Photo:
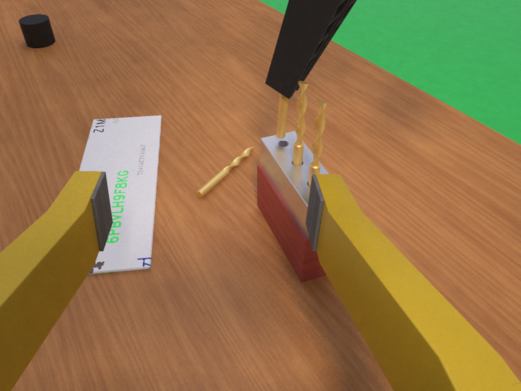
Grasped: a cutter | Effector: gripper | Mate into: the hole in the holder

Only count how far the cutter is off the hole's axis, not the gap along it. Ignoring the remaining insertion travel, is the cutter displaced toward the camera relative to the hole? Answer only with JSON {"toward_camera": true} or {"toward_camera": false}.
{"toward_camera": false}
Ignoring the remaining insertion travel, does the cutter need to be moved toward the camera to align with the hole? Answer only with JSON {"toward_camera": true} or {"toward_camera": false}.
{"toward_camera": true}
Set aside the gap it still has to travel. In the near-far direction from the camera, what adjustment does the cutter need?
Move it nearer the camera.
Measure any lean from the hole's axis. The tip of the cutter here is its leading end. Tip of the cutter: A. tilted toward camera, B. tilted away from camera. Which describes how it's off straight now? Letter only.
A
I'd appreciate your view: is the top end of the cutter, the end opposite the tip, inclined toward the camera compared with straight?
No
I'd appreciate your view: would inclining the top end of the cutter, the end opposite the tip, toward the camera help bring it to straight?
Yes
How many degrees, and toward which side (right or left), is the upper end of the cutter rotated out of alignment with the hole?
2.2° to the right
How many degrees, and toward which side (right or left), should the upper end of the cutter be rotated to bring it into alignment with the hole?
2.2° to the left
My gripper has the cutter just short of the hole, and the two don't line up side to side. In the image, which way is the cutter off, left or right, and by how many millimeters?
Left, 1.5 mm
